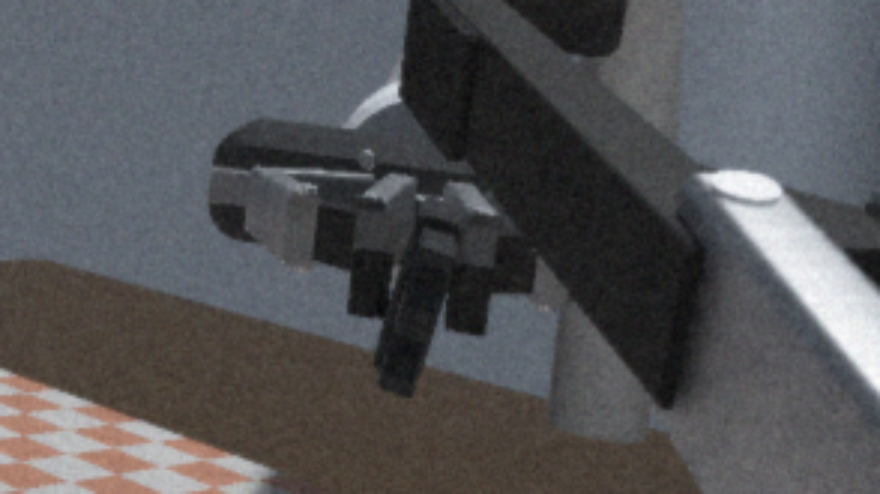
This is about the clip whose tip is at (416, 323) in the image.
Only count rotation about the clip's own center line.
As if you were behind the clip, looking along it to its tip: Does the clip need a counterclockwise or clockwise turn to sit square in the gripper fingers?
clockwise
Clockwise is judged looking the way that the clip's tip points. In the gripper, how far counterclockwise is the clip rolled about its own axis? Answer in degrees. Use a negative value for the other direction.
10
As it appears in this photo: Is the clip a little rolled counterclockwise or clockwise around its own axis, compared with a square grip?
clockwise
